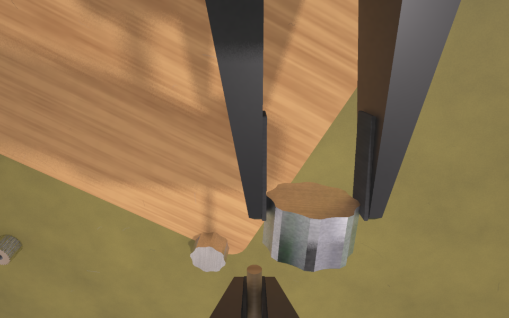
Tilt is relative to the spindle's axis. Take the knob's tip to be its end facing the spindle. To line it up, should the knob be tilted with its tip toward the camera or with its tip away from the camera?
Tilt it 4° with its tip away from the camera.
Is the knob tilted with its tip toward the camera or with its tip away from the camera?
It's tilted 4° with its tip toward the camera.
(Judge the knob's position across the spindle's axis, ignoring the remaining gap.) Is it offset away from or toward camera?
Toward
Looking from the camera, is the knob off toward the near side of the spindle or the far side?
Near side
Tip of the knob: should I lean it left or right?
Right.
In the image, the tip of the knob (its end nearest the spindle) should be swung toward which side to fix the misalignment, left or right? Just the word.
right
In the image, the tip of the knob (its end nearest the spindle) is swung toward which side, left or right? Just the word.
left
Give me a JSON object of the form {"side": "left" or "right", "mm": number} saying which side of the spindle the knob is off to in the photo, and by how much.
{"side": "right", "mm": 17.5}
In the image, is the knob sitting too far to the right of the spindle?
Yes
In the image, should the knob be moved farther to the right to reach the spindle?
No
